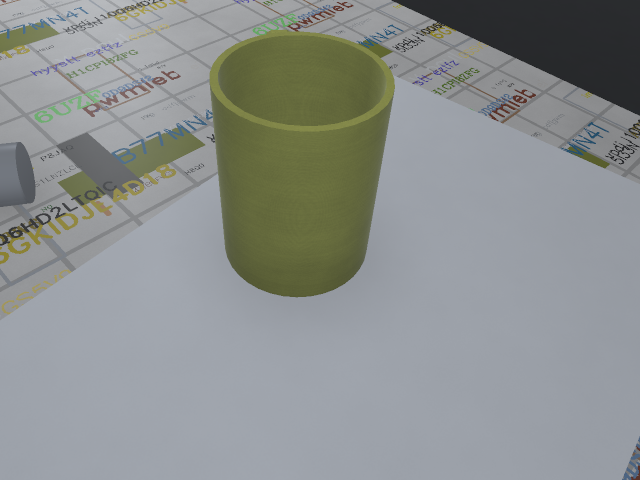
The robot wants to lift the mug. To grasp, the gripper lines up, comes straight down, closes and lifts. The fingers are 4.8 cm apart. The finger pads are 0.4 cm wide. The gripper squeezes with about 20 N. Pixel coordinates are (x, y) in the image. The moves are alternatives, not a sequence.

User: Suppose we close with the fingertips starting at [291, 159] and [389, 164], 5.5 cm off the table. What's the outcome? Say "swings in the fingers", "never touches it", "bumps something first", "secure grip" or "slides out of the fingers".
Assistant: secure grip

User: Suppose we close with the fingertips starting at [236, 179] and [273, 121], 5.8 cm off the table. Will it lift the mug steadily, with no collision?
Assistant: No.

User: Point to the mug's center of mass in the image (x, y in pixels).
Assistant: [296, 171]

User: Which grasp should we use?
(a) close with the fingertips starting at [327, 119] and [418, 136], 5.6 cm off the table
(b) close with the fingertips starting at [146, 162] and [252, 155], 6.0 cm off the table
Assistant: (b)

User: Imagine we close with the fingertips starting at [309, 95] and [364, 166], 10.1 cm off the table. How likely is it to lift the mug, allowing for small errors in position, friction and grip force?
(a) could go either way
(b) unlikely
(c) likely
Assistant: a
